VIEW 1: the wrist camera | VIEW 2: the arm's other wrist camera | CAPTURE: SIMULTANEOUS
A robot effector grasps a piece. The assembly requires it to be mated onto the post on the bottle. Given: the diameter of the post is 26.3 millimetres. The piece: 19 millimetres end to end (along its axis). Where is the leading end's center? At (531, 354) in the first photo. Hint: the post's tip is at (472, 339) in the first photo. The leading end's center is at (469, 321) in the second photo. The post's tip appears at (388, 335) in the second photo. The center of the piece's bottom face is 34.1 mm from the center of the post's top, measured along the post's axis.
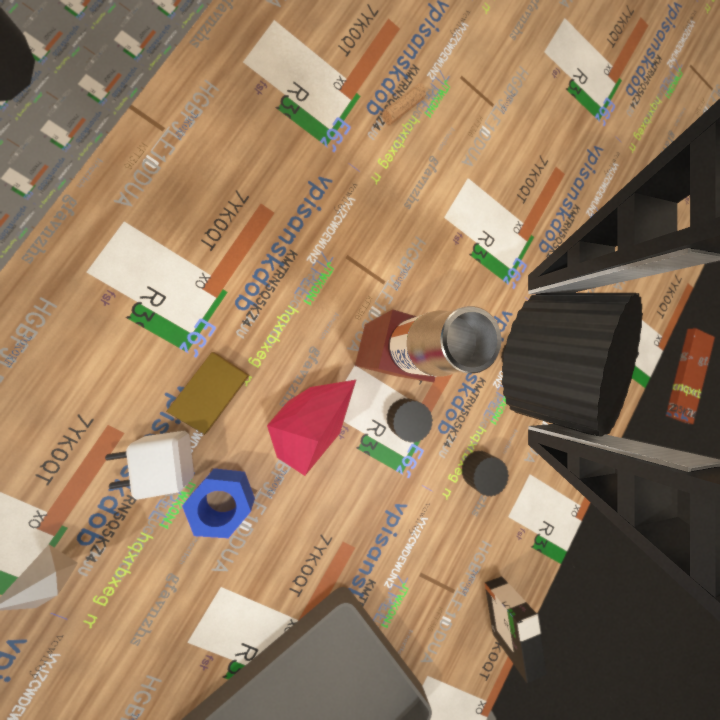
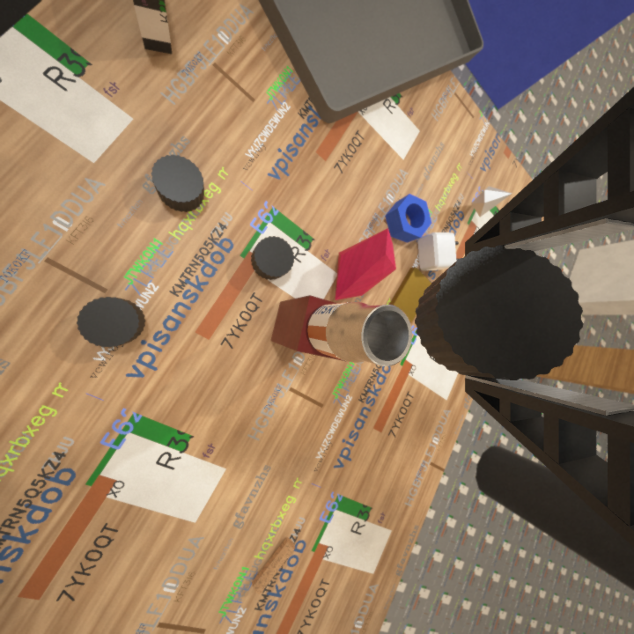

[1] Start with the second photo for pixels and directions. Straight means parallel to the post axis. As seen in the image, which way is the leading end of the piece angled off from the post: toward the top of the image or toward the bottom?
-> bottom
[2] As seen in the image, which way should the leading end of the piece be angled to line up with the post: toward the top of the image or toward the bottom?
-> top
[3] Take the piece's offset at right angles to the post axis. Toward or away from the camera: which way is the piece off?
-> Away from the camera
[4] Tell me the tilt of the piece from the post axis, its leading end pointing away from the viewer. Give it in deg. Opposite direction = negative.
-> +29
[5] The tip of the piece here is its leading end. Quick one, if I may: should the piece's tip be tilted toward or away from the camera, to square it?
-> Toward
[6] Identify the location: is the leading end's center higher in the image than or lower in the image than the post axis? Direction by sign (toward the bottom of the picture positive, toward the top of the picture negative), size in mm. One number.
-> -6.6
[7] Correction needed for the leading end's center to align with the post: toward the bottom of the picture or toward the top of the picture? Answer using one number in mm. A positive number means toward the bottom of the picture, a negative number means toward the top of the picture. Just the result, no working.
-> +6.6
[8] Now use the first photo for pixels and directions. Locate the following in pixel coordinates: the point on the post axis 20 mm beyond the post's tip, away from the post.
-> (508, 335)
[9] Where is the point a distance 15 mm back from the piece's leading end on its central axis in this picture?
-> (600, 364)
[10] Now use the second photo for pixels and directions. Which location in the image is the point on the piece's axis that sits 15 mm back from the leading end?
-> (497, 312)
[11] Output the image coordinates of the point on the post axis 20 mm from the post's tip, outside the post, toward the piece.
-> (424, 339)
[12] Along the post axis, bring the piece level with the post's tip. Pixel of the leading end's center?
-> (396, 320)
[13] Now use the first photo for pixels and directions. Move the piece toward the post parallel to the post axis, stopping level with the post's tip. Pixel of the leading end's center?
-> (463, 356)
